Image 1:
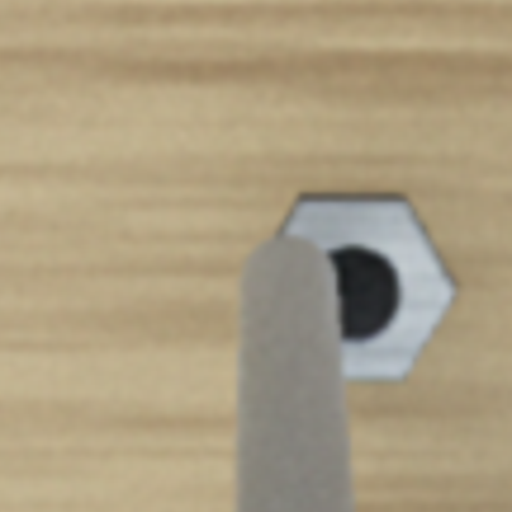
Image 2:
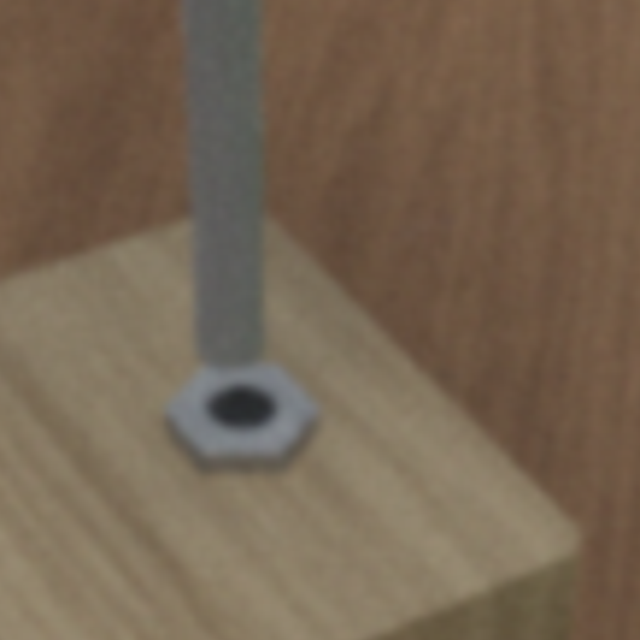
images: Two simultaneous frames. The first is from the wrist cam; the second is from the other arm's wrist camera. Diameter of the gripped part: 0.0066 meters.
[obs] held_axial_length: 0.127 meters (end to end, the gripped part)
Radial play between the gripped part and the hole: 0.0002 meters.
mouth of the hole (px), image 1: (352, 295)
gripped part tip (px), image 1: (288, 282)
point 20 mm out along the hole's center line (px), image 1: (360, 368)
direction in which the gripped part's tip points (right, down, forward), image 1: [-0.01, -0.43, 0.90]
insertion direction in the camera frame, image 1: [-0.01, -0.43, 0.90]
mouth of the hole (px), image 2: (242, 405)
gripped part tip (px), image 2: (230, 348)
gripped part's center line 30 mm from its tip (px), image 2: (223, 70)
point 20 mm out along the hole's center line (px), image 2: (238, 237)
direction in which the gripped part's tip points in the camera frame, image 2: [-0.08, 0.72, 0.69]
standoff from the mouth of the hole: 11.7 mm
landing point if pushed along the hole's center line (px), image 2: (232, 444)
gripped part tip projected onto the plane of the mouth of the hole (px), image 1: (287, 243)
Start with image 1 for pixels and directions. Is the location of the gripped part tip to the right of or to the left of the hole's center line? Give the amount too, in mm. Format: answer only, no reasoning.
left, 4.7 mm
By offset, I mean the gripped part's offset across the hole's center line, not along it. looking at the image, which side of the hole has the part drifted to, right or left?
left
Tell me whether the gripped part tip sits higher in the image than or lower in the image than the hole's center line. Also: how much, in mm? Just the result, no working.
higher, 3.8 mm
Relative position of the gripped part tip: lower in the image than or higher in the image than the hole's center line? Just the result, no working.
higher
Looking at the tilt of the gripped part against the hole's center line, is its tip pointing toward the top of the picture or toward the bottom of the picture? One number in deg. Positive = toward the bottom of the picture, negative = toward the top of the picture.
0
